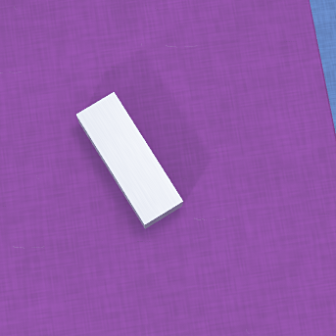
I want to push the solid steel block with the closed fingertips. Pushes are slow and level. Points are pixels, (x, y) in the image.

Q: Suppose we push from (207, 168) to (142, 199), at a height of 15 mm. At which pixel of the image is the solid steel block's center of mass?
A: (129, 160)

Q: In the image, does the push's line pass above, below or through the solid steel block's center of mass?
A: Below it

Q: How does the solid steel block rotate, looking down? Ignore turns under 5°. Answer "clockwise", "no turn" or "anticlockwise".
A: clockwise
